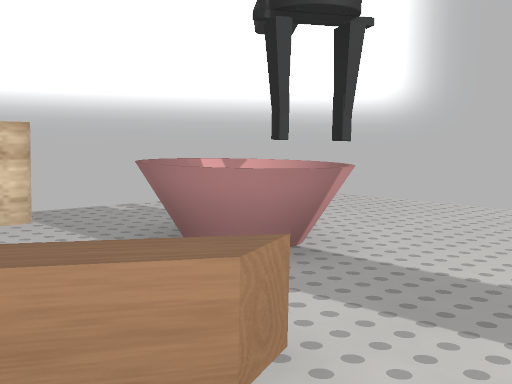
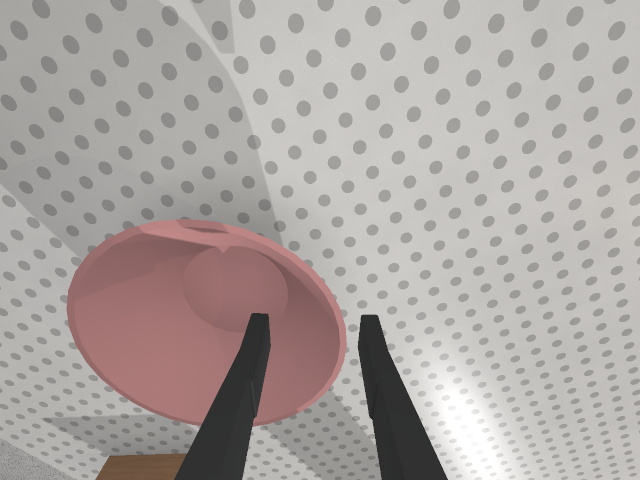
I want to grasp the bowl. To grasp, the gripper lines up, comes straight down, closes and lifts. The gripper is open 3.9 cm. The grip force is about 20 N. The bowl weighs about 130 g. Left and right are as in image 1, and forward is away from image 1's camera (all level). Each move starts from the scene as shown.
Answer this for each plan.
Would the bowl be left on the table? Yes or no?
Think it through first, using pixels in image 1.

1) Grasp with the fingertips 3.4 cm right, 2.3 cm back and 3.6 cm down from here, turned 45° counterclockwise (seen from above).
Open fingertips: (352, 197) and (372, 193)
Their height above the table: 2.9 cm
Way in: a finger hits the bowl at (354, 165).
Answer: Yes

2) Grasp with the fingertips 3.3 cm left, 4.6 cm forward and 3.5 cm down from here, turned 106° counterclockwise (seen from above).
Open fingertips: (250, 180) and (276, 184)
Their height above the table: 3.1 cm
Way in: a finger hits the bowl at (283, 159).
Answer: Yes
